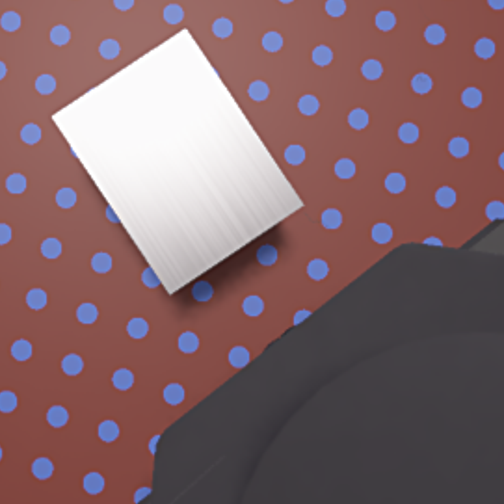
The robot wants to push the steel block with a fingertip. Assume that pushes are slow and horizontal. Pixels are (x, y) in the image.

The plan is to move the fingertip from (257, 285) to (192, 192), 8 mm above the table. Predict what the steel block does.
It slides along with almost no turn.

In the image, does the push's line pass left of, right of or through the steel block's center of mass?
Through it

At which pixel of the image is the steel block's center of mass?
(177, 167)

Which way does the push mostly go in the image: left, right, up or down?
up
